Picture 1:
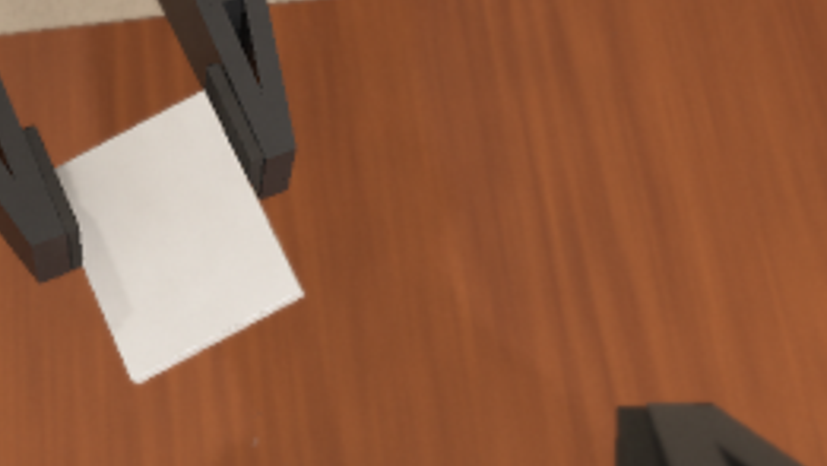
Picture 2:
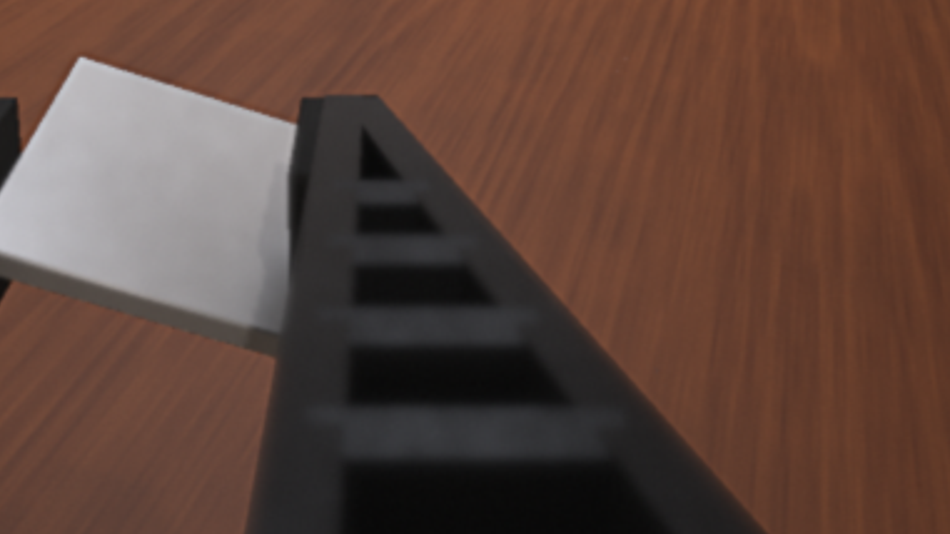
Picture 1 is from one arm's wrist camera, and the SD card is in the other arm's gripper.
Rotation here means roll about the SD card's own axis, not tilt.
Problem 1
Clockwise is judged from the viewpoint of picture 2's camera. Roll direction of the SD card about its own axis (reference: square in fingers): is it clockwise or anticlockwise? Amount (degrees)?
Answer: Clockwise, 19 deg
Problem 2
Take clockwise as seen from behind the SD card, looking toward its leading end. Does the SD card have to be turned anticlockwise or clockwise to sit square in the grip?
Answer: Anticlockwise
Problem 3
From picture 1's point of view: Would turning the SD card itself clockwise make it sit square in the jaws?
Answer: Yes
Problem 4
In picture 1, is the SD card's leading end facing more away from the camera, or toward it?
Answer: Toward
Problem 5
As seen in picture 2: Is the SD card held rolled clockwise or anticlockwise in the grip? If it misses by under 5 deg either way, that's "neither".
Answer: Clockwise
